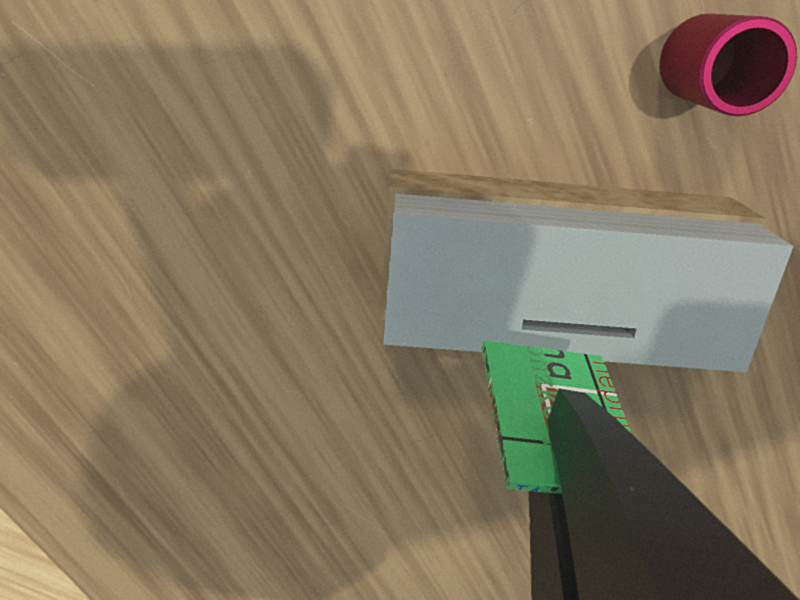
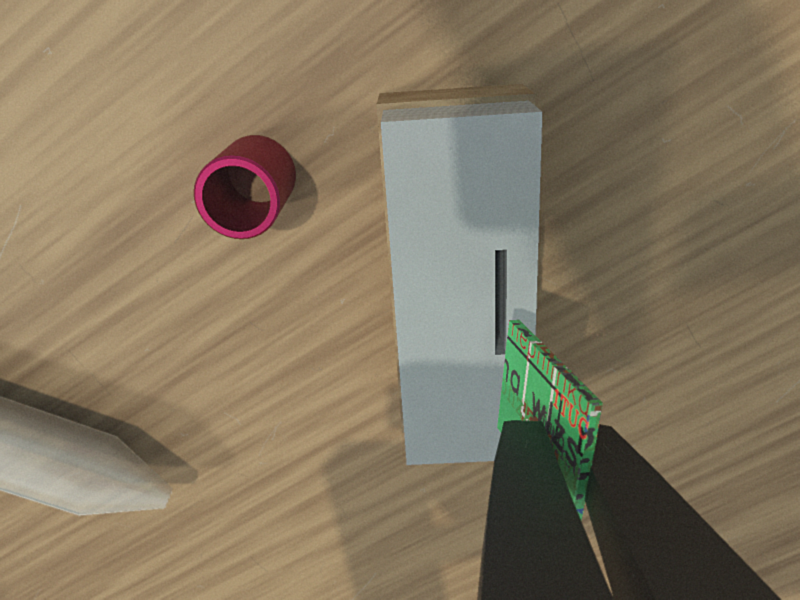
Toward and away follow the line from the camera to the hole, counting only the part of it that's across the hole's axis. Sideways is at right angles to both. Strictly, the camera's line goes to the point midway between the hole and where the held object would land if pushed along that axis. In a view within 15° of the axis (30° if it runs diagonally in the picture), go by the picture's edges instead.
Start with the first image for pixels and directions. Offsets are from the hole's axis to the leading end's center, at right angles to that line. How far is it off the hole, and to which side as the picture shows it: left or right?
8.6 mm to the left
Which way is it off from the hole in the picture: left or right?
Left
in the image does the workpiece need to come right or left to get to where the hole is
right
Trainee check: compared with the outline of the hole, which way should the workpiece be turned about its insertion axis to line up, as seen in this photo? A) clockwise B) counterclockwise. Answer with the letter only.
B
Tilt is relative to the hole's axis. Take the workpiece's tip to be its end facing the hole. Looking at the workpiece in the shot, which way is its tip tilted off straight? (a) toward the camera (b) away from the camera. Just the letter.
a
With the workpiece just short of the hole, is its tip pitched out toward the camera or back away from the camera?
Out toward the camera
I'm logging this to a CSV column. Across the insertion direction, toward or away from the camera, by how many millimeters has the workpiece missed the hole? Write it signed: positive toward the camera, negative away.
5.5
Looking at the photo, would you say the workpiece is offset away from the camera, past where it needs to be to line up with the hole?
No
